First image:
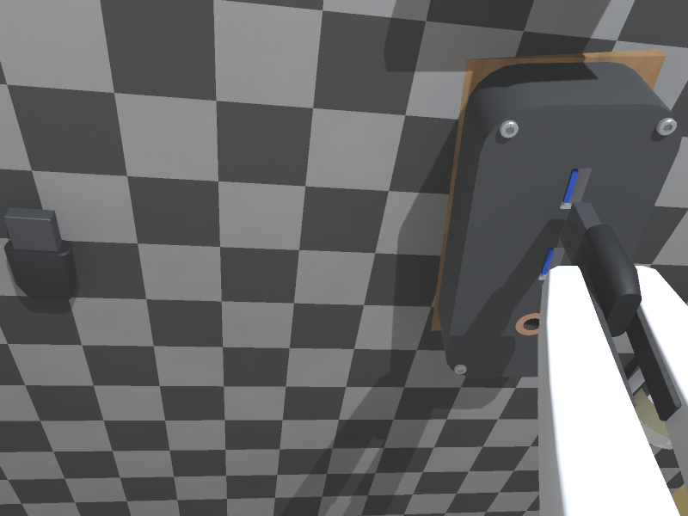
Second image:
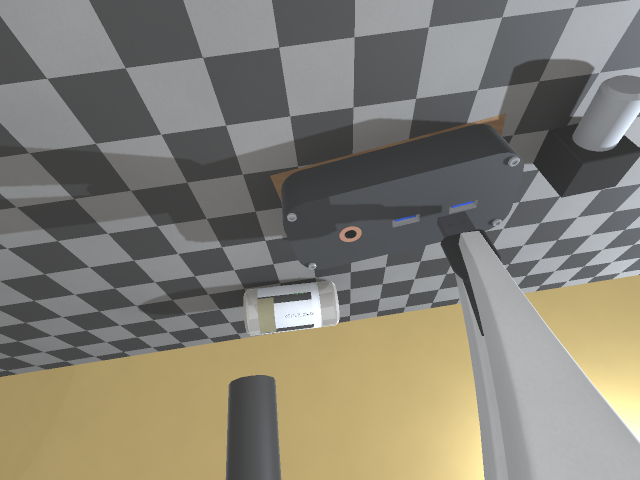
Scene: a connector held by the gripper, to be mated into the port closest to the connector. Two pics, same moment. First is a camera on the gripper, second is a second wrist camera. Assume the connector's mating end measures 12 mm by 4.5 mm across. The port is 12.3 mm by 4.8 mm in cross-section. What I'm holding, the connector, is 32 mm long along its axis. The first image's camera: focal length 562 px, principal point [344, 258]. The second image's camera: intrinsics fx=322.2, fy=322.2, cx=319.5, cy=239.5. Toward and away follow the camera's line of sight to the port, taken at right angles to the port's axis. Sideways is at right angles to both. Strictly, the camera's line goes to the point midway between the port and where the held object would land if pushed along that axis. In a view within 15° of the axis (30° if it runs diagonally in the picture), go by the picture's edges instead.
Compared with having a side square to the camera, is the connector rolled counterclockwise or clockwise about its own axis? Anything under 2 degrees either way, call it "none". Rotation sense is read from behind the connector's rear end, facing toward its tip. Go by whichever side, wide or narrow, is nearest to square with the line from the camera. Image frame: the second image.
Clockwise
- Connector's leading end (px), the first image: [574, 220]
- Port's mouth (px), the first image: [575, 189]
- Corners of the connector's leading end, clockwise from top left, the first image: [572, 201], [590, 201], [576, 239], [559, 239]
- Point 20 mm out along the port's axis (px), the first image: [602, 241]
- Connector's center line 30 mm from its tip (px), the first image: [617, 309]
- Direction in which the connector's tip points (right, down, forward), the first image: [0.00, -0.67, 0.74]
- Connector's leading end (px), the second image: [450, 217]
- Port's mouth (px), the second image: [463, 207]
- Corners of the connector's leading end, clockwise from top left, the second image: [437, 217], [465, 210], [463, 217], [436, 224]
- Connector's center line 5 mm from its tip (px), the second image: [455, 225]
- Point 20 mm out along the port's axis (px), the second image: [483, 240]
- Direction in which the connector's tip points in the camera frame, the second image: [-0.12, -0.74, 0.66]
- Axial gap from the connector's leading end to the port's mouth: 3.9 mm
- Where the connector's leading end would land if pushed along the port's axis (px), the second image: [447, 211]
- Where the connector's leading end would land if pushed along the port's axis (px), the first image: [570, 211]
